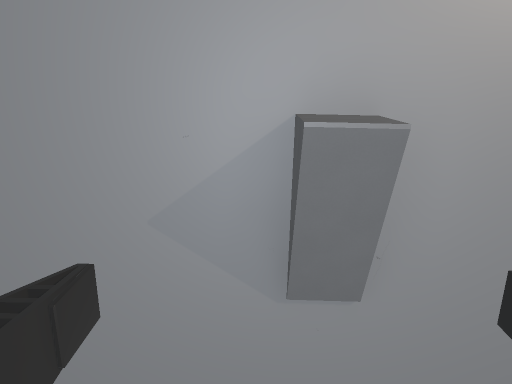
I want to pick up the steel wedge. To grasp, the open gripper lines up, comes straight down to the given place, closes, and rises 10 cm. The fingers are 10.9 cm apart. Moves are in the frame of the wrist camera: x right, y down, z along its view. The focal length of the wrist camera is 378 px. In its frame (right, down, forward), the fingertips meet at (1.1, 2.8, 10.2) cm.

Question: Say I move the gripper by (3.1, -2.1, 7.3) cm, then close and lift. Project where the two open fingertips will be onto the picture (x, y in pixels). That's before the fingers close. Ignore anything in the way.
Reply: (229, 204) and (465, 207)

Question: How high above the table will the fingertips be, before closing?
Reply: 3.0 cm

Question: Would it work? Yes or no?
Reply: Yes
